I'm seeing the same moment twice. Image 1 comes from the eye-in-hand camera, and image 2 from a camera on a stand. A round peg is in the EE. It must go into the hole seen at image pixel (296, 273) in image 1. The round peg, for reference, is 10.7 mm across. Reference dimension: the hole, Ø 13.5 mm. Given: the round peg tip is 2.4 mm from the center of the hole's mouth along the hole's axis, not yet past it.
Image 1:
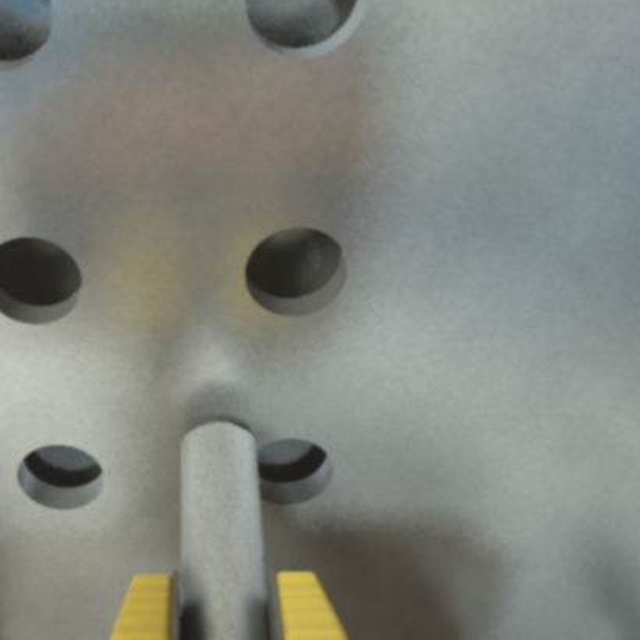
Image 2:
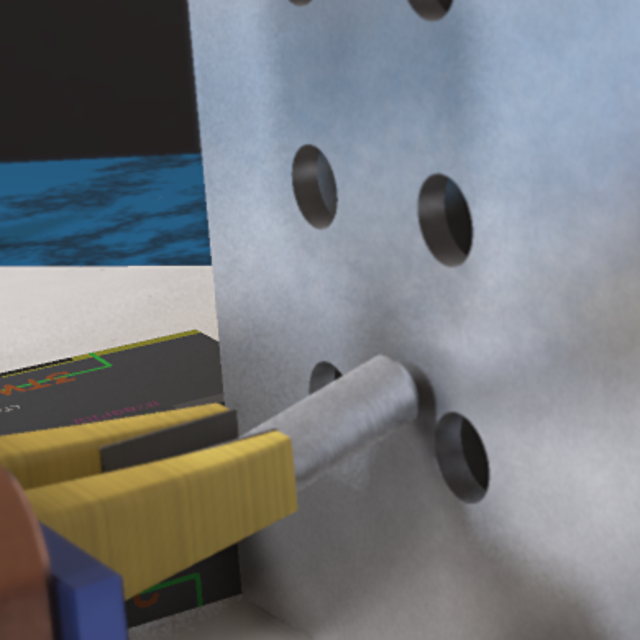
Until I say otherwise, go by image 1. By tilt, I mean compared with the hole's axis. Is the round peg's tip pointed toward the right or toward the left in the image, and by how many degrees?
Toward the right, 2.5°
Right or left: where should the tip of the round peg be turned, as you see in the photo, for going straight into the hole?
left
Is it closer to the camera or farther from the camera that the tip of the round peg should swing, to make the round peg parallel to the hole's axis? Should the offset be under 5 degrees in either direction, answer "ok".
farther
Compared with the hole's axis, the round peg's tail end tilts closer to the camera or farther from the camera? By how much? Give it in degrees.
farther, 14.6 degrees
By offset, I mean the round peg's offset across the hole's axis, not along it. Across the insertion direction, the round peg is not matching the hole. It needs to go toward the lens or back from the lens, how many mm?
Toward the lens, 24.3 mm.
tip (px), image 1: [218, 438]
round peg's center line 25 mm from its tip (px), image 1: [224, 612]
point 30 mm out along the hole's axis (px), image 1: [335, 423]
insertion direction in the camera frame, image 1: [0.02, -0.48, 0.88]
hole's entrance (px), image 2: [444, 220]
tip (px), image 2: [401, 384]
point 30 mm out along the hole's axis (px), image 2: [258, 264]
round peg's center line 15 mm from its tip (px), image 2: [318, 434]
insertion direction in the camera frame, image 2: [0.79, -0.14, 0.60]
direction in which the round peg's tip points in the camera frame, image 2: [0.75, -0.39, 0.53]
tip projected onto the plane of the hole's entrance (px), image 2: [414, 380]
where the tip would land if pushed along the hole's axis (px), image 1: [217, 427]
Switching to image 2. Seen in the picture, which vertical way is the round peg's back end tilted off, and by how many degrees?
Down, 13.7°
